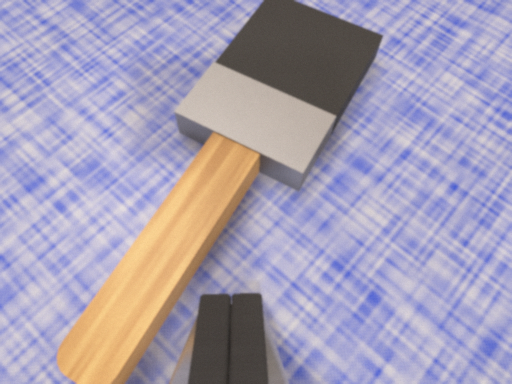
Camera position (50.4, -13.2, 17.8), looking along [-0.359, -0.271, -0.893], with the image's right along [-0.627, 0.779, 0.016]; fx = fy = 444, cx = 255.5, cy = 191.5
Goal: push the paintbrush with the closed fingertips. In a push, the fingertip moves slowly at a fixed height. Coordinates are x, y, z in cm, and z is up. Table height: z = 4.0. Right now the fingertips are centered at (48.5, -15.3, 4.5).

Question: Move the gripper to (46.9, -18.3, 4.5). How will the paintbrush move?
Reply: It slides, and turns clockwise by about 15° (seen from above).
